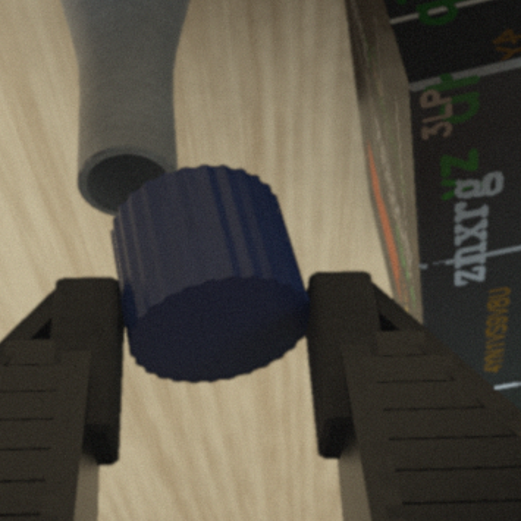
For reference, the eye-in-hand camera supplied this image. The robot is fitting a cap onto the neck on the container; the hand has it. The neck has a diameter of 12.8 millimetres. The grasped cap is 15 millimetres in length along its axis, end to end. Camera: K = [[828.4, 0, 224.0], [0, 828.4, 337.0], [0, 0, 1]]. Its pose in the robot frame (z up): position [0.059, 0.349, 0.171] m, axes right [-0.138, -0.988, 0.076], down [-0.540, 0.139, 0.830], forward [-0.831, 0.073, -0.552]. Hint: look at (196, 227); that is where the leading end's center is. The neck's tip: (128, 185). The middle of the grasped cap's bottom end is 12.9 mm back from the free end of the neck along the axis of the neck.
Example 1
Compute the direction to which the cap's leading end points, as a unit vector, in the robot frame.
[0.03, 0.11, -0.99]

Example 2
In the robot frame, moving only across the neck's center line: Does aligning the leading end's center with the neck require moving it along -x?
yes

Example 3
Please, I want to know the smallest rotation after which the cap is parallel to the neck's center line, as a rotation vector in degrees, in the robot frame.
[-7, 1, 0]

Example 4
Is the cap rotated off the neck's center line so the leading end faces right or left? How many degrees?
7° left

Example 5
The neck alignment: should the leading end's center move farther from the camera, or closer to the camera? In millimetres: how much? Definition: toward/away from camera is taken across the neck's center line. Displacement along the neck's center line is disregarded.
6 mm farther

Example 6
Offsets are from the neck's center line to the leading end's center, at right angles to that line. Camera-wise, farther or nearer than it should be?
Nearer

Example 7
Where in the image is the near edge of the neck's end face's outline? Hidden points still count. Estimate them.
(124, 147)

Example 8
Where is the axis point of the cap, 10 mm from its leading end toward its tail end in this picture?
(213, 298)

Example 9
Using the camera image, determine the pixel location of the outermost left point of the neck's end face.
(77, 186)

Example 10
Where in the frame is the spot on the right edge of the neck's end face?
(178, 183)

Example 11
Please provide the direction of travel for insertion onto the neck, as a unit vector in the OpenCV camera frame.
[-0.08, -0.83, 0.55]

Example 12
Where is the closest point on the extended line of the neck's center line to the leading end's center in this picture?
(129, 265)

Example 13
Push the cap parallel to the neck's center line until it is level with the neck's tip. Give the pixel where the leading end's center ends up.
(190, 145)

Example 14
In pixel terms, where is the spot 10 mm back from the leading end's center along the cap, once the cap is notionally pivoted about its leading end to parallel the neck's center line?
(201, 299)
